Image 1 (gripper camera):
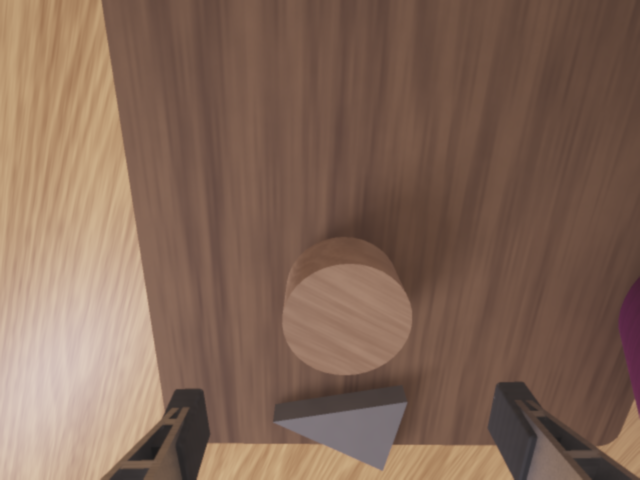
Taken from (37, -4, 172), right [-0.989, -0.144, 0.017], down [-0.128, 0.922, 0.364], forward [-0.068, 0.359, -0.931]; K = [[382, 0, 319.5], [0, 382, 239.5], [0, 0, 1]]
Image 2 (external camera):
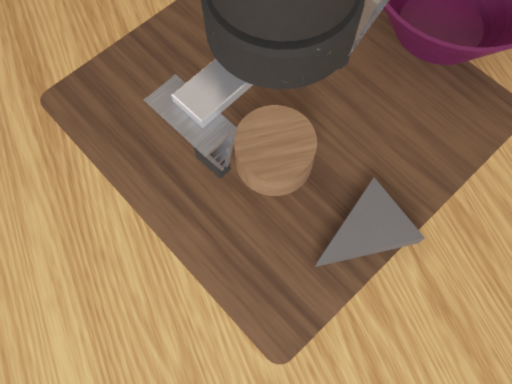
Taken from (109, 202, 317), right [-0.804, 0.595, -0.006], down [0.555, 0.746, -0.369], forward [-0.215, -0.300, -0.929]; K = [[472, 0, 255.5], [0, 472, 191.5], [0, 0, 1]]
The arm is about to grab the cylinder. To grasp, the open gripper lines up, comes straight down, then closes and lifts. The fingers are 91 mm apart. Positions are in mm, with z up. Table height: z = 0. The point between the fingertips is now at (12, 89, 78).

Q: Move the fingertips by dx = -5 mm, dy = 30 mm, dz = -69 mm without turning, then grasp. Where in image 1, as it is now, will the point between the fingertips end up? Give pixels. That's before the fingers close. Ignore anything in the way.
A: (337, 349)

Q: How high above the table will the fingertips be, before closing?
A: 9 mm

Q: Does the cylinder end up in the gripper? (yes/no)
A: no
